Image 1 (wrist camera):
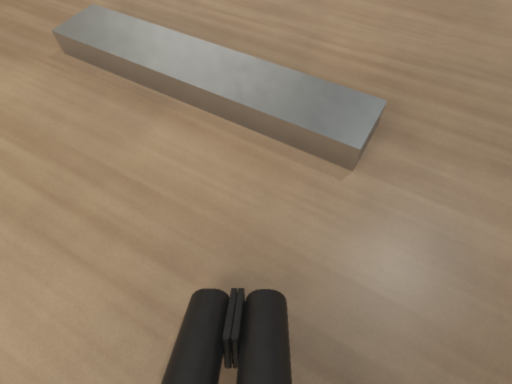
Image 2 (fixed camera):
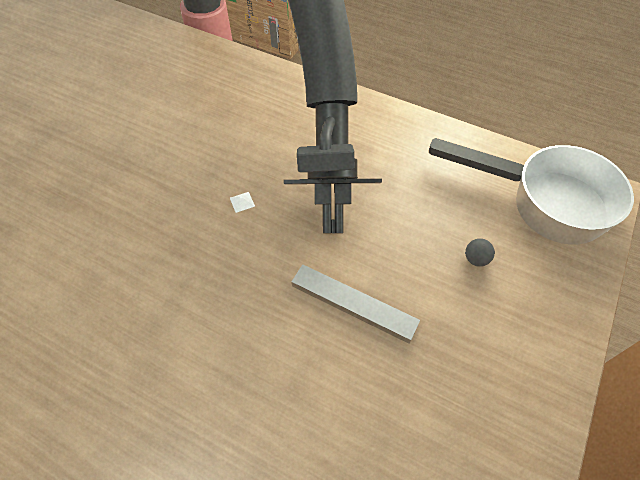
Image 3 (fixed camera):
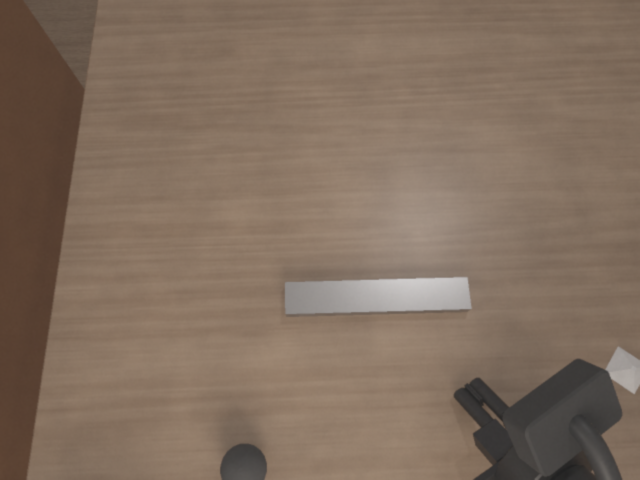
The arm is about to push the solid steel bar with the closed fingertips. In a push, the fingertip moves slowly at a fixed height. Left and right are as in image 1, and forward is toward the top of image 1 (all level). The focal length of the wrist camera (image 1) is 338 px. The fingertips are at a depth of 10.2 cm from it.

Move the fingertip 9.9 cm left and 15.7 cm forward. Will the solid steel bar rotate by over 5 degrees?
Yes.

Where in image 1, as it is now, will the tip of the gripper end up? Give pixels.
(71, 22)

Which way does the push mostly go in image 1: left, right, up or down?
up

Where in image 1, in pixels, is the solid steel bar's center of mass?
(201, 73)

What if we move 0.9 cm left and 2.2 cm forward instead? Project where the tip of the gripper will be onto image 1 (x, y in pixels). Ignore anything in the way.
(215, 236)

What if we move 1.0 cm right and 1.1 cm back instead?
(271, 339)

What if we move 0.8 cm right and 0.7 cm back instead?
(266, 325)

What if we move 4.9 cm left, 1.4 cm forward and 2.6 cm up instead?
(45, 223)

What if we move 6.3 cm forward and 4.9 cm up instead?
(230, 29)

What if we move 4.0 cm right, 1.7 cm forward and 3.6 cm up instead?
(396, 184)

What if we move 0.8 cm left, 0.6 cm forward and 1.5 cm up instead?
(204, 262)

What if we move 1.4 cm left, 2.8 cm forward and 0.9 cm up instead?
(196, 206)
